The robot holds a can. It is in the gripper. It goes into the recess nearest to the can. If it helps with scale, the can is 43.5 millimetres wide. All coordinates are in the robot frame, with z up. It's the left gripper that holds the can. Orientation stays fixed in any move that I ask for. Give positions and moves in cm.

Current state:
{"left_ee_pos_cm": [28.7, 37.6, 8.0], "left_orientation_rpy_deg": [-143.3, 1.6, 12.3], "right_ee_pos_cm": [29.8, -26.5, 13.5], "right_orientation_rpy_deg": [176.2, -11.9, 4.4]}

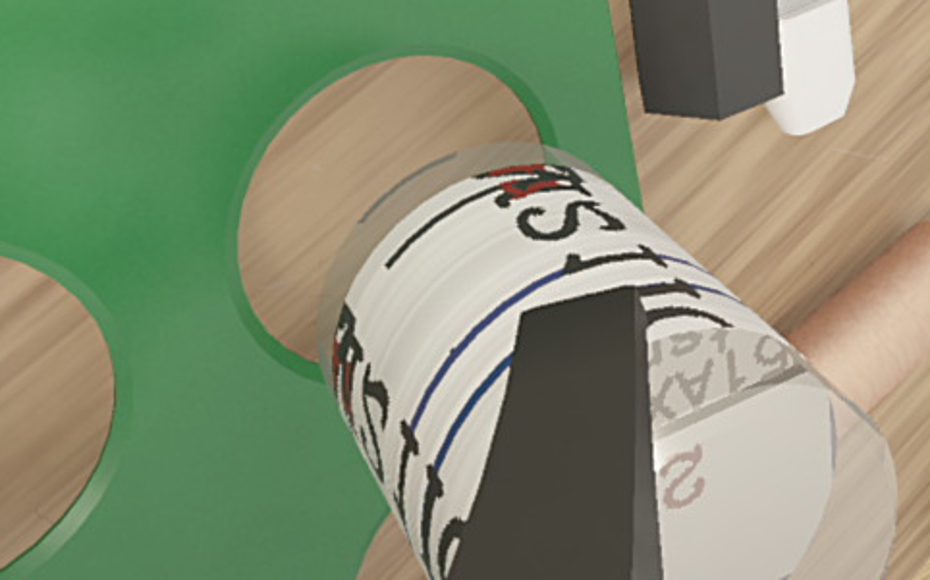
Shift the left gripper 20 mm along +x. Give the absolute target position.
[30.7, 37.6, 8.0]
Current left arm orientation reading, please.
[-143.3, 1.6, 12.3]
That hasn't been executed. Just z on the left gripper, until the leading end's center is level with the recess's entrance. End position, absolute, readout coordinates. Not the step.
[28.7, 37.6, 5.9]
